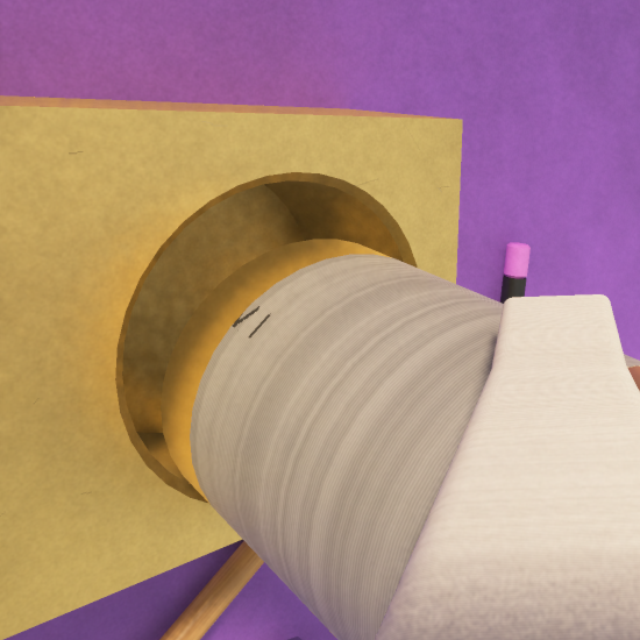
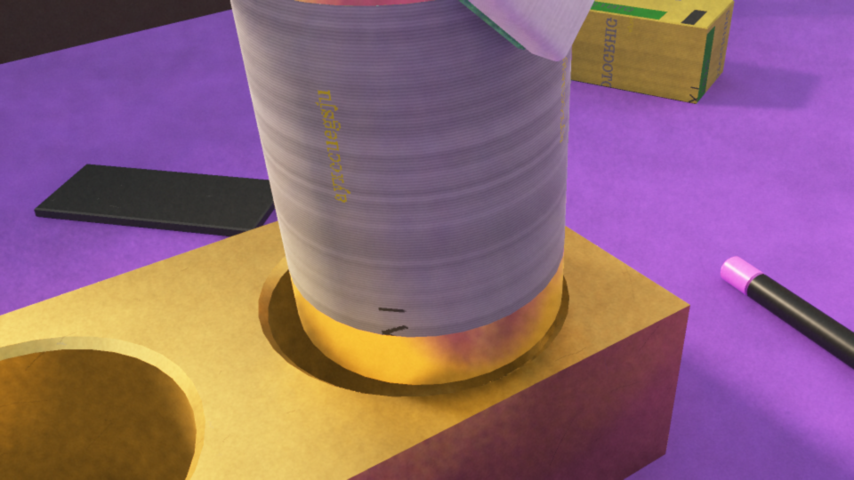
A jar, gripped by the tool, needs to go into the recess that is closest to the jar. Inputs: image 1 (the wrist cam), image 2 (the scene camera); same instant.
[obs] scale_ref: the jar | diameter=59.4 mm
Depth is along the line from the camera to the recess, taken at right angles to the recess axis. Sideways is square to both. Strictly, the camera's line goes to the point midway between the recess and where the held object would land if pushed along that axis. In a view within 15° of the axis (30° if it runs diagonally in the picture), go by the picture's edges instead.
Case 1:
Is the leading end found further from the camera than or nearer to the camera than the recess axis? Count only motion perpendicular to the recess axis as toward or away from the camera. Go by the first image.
further
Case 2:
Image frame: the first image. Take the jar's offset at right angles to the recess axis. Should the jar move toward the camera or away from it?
toward
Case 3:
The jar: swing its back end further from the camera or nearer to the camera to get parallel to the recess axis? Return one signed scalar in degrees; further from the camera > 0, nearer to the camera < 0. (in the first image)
3
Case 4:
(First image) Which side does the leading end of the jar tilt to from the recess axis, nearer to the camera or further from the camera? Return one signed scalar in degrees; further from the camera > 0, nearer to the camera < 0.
3
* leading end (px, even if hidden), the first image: (303, 372)
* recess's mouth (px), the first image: (294, 340)
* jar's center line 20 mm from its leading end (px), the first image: (355, 406)
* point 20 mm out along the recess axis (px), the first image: (352, 363)
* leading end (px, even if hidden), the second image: (429, 292)
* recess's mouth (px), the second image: (413, 290)
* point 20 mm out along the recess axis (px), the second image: (410, 217)
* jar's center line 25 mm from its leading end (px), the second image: (421, 203)
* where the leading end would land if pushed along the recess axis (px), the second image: (430, 303)
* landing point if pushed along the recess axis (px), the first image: (295, 368)
